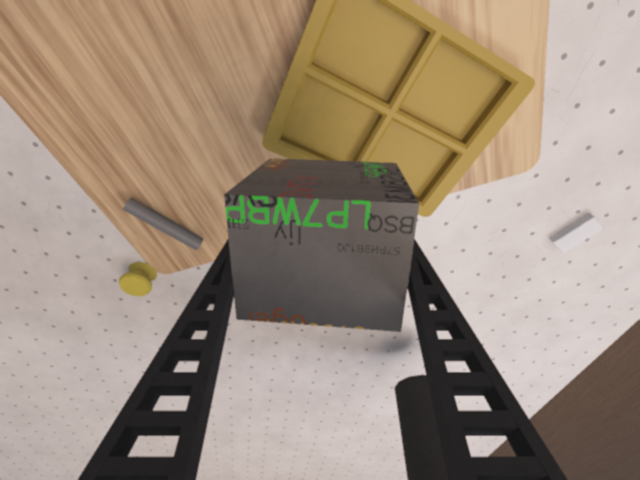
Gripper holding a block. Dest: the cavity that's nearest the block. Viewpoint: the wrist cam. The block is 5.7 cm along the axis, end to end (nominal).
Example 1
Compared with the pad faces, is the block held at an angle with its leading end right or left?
right

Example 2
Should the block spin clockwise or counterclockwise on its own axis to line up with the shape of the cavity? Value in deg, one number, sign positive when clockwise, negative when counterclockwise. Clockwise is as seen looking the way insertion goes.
25

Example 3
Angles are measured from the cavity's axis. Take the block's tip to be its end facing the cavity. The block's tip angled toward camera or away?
away

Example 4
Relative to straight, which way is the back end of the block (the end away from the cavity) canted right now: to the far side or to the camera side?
Camera side

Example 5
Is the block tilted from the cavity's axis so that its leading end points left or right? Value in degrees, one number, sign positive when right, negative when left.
5

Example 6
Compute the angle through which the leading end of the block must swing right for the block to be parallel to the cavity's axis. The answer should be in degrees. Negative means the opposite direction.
-5

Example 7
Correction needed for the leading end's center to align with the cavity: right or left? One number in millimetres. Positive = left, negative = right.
-3.8

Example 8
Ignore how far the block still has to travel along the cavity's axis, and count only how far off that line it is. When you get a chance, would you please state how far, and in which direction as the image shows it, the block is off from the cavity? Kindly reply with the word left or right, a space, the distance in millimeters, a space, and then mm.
left 3.8 mm

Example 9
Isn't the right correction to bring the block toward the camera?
Yes

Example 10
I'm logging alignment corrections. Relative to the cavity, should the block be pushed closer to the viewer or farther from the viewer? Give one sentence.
It should be pushed closer to the viewer.
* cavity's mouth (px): (330, 128)
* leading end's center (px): (330, 208)
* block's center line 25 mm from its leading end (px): (326, 228)
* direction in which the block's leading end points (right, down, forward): [0.10, -0.40, 0.91]
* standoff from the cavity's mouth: 92.1 mm
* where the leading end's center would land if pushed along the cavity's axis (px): (325, 134)
